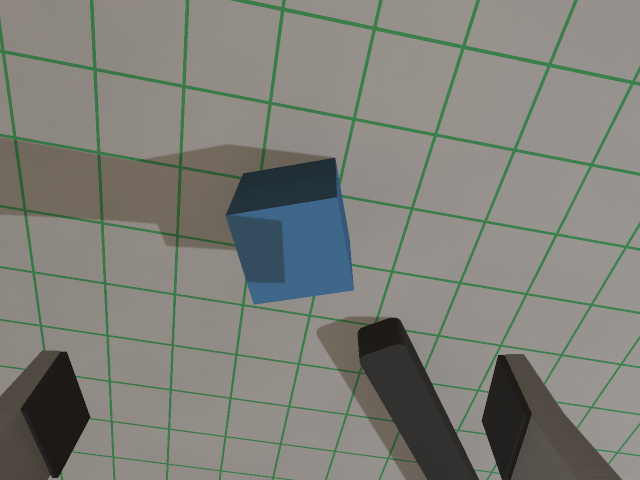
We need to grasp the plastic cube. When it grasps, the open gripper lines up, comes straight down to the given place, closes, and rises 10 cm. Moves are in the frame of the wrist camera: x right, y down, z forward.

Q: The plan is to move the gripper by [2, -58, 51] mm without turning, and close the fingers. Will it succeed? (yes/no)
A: yes

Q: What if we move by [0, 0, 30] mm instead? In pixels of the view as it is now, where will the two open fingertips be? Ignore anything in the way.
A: [130, 354] and [453, 357]

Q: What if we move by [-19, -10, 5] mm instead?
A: [13, 339] and [405, 342]

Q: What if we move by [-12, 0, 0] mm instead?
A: [31, 385] and [439, 388]

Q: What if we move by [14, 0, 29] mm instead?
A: [176, 355] and [502, 358]
